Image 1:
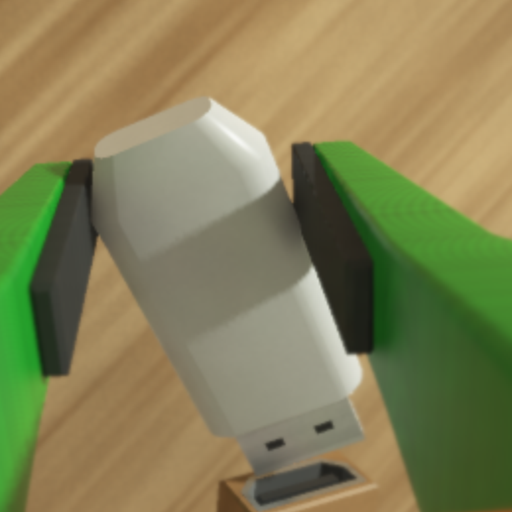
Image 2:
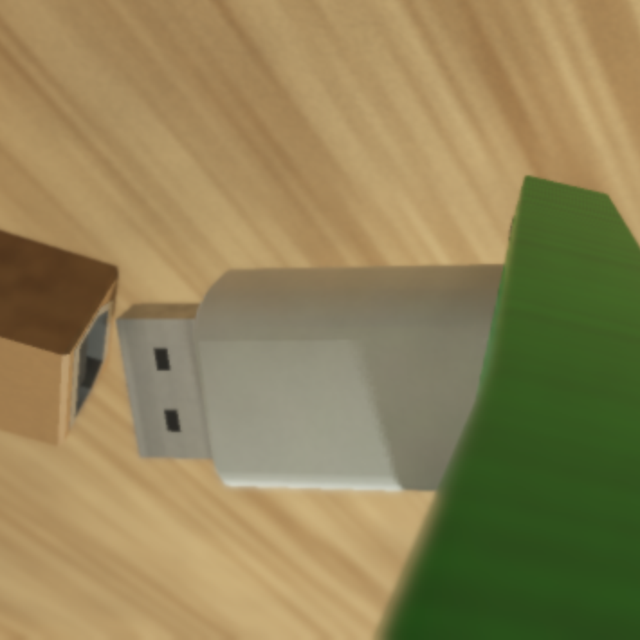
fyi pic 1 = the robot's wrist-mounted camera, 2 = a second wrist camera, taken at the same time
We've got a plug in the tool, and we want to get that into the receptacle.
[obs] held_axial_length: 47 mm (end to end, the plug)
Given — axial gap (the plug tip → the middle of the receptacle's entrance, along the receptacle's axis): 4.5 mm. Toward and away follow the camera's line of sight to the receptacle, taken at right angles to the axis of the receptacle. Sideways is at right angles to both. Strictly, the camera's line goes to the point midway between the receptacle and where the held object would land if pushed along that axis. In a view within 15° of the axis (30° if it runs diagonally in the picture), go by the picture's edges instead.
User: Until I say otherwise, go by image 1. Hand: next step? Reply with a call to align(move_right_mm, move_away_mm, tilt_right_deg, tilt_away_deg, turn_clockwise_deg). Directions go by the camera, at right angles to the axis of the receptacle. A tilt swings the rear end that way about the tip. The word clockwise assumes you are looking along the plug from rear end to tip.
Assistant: align(-0.5, -0.9, 23, 18, -26)
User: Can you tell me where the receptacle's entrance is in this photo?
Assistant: (299, 481)
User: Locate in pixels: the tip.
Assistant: (307, 446)
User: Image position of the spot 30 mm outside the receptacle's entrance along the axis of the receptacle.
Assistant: (325, 253)
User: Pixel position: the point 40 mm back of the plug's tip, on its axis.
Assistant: (179, 182)
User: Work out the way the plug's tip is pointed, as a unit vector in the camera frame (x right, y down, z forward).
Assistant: [0.39, 0.80, 0.46]
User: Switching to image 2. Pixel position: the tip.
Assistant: (140, 374)
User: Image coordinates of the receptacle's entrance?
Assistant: (91, 359)
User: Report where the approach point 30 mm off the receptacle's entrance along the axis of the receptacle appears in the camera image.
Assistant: (394, 449)
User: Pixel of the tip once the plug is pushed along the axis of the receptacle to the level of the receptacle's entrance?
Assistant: (93, 360)
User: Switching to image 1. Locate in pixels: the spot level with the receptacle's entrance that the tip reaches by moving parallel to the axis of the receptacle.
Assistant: (304, 477)
